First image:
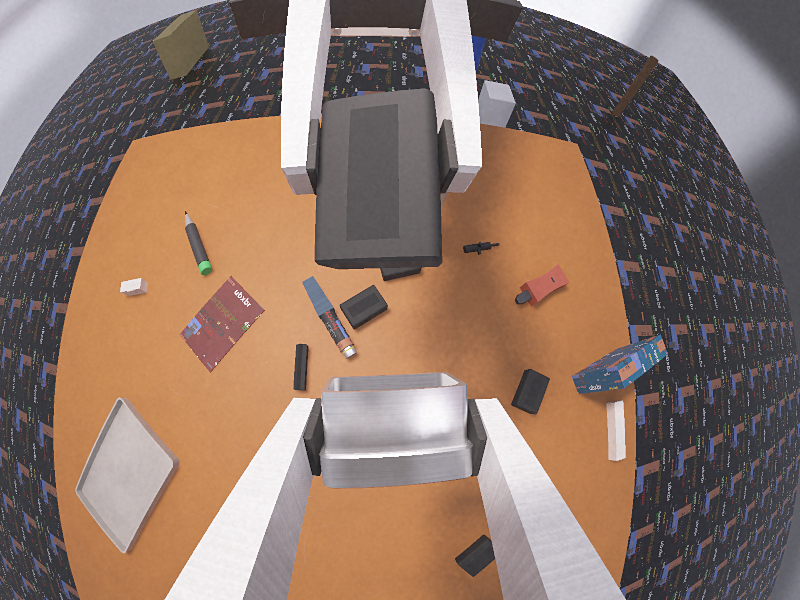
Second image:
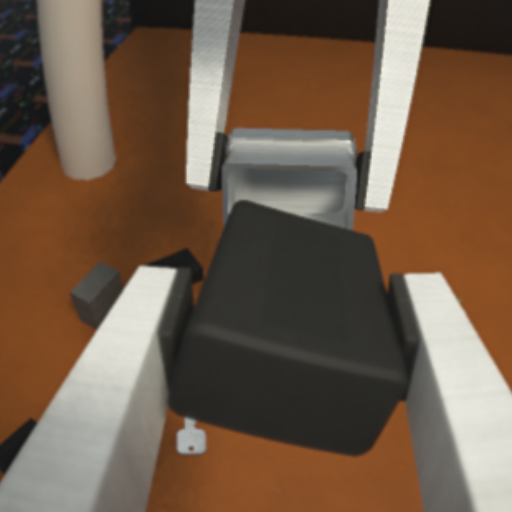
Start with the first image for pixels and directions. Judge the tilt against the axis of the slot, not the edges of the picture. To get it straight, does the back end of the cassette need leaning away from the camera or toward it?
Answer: Away from the camera
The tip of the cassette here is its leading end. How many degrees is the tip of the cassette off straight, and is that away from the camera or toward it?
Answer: 4.5°, away from the camera
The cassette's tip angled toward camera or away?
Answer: away
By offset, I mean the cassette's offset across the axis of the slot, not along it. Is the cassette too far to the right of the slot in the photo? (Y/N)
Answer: N
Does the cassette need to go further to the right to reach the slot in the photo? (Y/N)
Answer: Y
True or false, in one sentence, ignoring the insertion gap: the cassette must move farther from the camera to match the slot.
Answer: True, it must move farther from the camera.
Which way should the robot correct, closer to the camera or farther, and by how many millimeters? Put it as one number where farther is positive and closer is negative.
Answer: +3.5 mm
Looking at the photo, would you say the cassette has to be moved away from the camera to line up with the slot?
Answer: Yes
